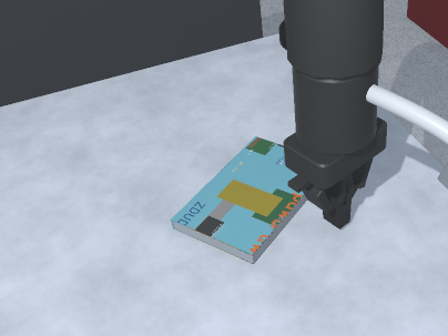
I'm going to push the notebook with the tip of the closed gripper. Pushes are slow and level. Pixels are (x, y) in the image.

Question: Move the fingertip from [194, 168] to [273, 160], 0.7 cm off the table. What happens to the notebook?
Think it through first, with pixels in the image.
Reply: In the image, it goes mostly right.
The center of mass is at [254, 194].
The push's line passes above the center of mass.
Pushing right, above the center of mass, turns it clockwise.
Answer: It slides, and turns clockwise by about 30° (seen from above).
